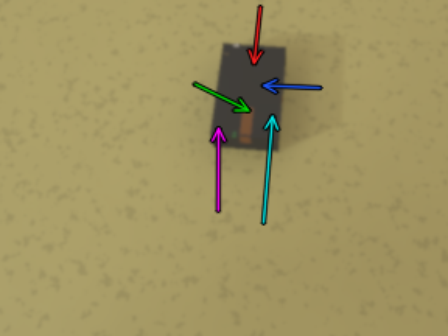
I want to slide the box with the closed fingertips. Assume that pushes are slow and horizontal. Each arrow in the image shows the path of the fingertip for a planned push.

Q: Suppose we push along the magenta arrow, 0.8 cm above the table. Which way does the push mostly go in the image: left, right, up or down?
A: up

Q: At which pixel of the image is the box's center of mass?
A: (250, 96)

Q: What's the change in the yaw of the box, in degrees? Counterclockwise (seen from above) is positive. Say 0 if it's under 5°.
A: -7
